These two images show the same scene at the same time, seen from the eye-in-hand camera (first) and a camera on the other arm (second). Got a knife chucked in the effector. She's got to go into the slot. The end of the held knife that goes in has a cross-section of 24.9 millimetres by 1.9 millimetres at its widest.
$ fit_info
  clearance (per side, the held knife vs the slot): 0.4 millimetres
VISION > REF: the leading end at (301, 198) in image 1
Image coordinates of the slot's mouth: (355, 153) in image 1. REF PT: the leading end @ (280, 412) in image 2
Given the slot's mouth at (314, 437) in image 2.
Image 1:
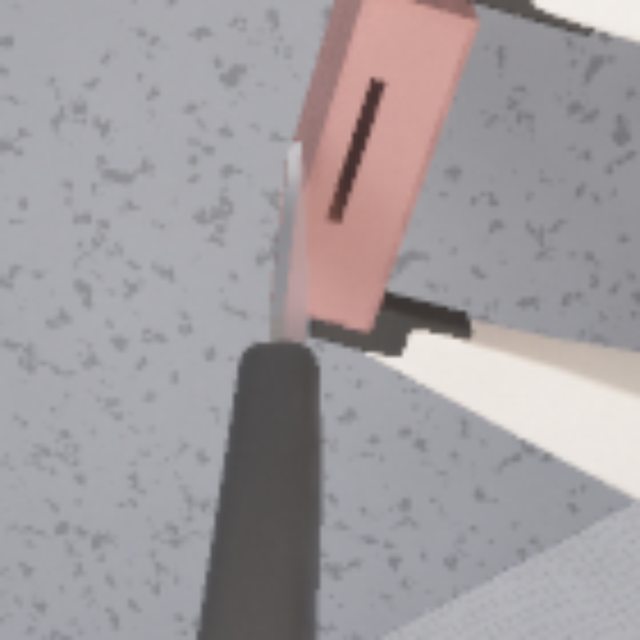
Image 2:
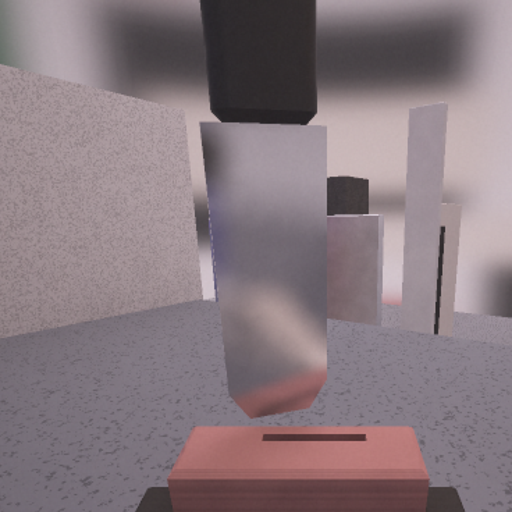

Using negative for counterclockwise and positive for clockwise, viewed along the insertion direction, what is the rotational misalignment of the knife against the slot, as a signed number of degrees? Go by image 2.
-19°
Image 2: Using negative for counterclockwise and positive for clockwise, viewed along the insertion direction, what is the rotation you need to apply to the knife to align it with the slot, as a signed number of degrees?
+19°
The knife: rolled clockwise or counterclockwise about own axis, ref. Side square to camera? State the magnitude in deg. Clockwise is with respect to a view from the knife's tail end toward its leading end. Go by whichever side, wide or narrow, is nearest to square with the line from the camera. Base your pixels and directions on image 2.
11° counterclockwise
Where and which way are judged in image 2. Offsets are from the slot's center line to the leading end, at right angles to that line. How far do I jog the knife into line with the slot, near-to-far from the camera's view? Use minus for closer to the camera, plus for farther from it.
-7.4 mm
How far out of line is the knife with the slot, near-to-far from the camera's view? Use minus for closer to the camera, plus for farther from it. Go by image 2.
+7.4 mm
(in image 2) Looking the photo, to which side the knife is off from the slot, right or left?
Left
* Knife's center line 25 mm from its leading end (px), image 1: (295, 261)
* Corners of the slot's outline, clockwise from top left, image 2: (263, 434), (365, 434), (366, 440), (261, 440)
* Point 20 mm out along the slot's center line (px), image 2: (313, 365)
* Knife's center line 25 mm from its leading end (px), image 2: (275, 322)
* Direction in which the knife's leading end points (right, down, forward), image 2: [0.00, 0.92, 0.38]
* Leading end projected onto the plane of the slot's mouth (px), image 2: (280, 421)
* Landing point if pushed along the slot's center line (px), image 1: (301, 191)
